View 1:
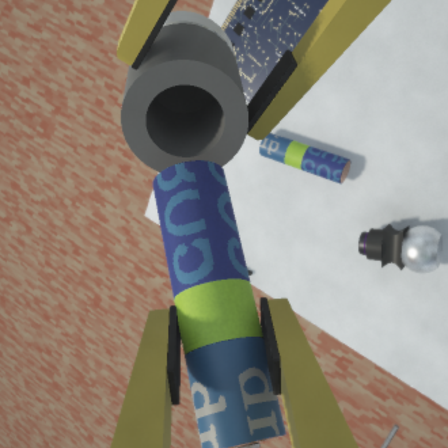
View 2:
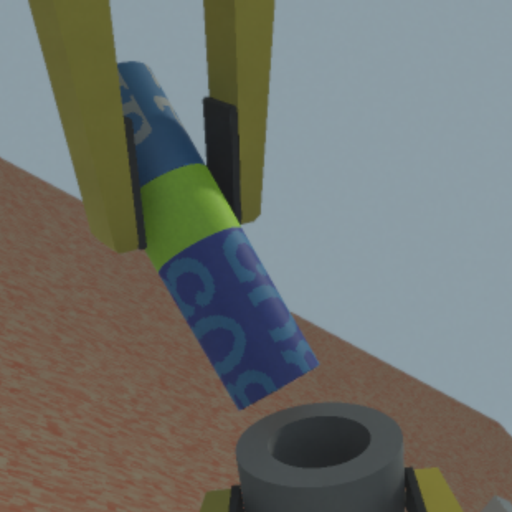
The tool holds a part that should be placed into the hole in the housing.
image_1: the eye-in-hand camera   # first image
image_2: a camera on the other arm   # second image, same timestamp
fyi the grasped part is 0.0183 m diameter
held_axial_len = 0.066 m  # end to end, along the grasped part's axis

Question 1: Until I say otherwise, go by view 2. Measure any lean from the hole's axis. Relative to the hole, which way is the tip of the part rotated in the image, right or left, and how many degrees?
Right, 24 degrees

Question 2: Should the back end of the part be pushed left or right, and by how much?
Right, 24°

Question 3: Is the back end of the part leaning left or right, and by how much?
Left, 24°

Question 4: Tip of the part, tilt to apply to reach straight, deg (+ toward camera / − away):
-23°

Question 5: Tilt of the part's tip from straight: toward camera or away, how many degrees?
Toward, 23°

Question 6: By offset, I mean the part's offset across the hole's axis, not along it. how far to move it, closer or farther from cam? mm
closer, 10 mm

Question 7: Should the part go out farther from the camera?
No

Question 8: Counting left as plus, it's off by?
6 mm

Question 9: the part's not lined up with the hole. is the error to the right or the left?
to the left

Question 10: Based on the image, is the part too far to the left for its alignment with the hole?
Yes
